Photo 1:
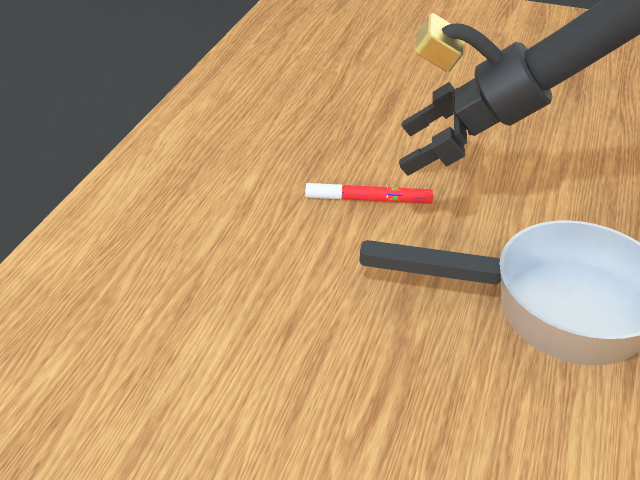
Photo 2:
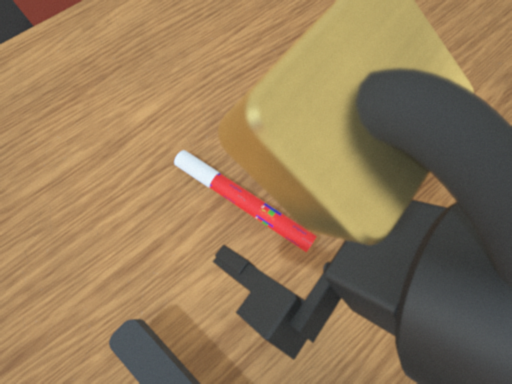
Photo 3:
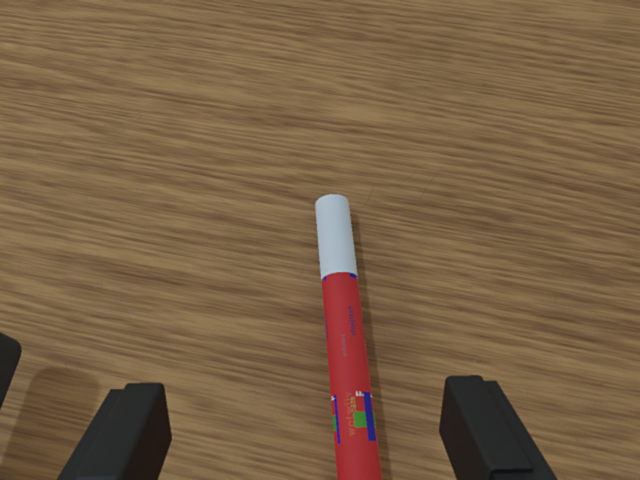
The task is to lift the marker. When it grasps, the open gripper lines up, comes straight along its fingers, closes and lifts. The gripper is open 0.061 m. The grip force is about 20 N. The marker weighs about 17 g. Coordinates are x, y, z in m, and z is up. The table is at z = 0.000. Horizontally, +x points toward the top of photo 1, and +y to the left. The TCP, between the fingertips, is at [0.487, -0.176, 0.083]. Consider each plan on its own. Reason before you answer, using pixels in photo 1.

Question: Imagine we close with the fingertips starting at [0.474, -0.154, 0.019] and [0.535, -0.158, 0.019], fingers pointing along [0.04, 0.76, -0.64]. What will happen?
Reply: Open fingertips: [380, 205] and [380, 171]
Their height above the table: 0.019 m
Way in: clear.
The fingers overlap it by 0.004 m from their tips.
They meet a corner or a slope.
That's too steep for friction to hold.
Answer: It slips out of the fingers as they lift.

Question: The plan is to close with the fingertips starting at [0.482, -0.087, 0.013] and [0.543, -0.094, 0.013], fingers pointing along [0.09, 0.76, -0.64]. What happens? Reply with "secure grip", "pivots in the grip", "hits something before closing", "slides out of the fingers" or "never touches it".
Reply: Open fingertips: [317, 203] and [323, 170]
Their height above the table: 0.013 m
Way in: clear.
The fingers overlap it by 0.012 m from their tips.
Width at the pads: 0.015 m
Once gripped, the pads press on it about 5° from head-on.
Weight: about 17 g
Center of mass: [368, 193]
The pads can hold that.
Answer: secure grip

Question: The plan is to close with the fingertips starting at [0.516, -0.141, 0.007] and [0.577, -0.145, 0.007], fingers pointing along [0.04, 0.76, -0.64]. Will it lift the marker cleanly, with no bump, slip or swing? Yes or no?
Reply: Open fingertips: [366, 189] and [366, 158]
Their height above the table: 0.007 m
Way in: a finger hits the marker at [387, 188].
Answer: No

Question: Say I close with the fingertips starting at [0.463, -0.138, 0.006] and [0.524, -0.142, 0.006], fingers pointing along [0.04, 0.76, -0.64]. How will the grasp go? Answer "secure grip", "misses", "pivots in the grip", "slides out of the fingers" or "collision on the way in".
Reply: Open fingertips: [365, 220] and [366, 186]
Their height above the table: 0.006 m
Way in: a finger hits the table at [371, 186].
Answer: collision on the way in

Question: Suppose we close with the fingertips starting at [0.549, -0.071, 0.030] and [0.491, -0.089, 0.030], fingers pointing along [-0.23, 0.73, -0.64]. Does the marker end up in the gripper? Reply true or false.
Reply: Open fingertips: [303, 155] and [319, 186]
Their height above the table: 0.030 m
Way in: clear.
Between the pads: nothing. They close 0.011 m to the side of it.
Answer: false

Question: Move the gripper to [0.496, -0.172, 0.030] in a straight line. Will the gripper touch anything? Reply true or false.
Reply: Path of the gripper's tip: [404, 147] to [396, 183]
Height above the table: 0.083 m to 0.030 m
Nothing is in the way.
Answer: false
